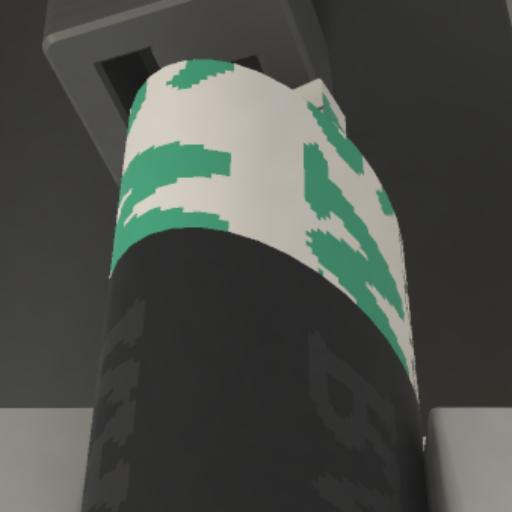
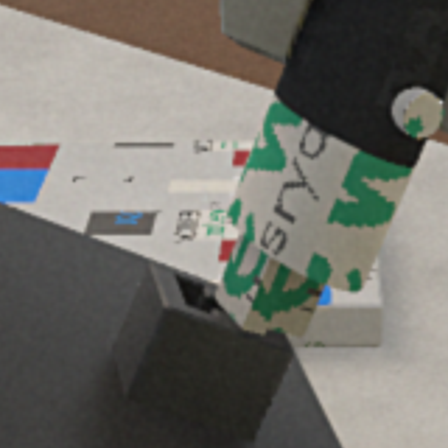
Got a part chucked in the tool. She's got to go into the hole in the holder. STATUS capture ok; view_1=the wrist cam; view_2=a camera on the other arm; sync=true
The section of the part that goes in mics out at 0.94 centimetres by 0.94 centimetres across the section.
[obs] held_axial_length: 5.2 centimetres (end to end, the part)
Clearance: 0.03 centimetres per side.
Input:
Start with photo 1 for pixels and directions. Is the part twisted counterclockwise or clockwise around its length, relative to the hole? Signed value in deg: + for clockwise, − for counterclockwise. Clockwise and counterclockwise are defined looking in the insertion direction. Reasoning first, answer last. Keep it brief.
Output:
Across its leading end, its midline runs from (216, 144) to (330, 95)
Matched to the hole, that would run from (211, 136) to (334, 104)
So it's rolled about 11° counterclockwise
Answer: -11
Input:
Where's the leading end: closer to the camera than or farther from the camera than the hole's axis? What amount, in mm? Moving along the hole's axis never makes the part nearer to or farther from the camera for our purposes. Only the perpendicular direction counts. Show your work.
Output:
Photo 1: leading end at (272, 120), hole at (197, 101)
Photo 2: leading end at (262, 323), hole at (222, 304)
Let g be the gap along the axis, d the offset away from photo 1's camera, and s the offset to the right in photo 1
s ≈ 5.1 mm
In photo 1 it looks 1.3 mm out along the axis: 0.62 g + 0.78 d - 0.04 s = 1.3
In photo 2 it looks 0.0 mm out along the axis: 0.97 g - 0.26 d = 0.0
Solving: g = 0.4 mm, d = 1.6 mm
Answer: 1.6 mm farther
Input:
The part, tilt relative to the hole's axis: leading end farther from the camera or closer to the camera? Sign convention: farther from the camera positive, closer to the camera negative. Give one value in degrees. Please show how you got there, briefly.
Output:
Leading end at (272, 120)
30 mm back along its center line: (272, 472)
If it were straight, that would be at (297, 478)
The difference has a component of 6.4 px closer to the camera
At about 10.94 px/mm, that's 6.4 / 10.94 = 0.6 mm
Its tail end leans asin(0.6 / 30) = 1° that way, so its leading end points farther from the camera
Answer: 1
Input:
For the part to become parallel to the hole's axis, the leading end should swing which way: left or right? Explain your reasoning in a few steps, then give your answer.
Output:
Leading end at (272, 120)
30 mm back along its center line: (272, 472)
If it were straight, that would be at (297, 478)
The difference has a component of 25.1 px left
At about 18.84 px/mm, that's 25.1 / 18.84 = 1.3 mm
Its tail end leans asin(1.3 / 30) = 2° that way, so its leading end points right
Answer: Left
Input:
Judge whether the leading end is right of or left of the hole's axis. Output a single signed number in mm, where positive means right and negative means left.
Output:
5.1
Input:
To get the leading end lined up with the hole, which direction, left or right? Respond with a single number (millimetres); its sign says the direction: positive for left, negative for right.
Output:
5.1
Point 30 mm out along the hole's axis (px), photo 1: (199, 458)
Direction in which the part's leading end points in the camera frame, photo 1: [0.00, -0.71, 0.70]
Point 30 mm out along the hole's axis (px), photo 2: (333, 58)
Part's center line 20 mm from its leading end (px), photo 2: (330, 158)
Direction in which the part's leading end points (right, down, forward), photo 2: [-0.36, 0.85, 0.39]
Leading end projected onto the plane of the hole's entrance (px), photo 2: (261, 326)
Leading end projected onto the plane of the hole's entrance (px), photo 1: (272, 116)
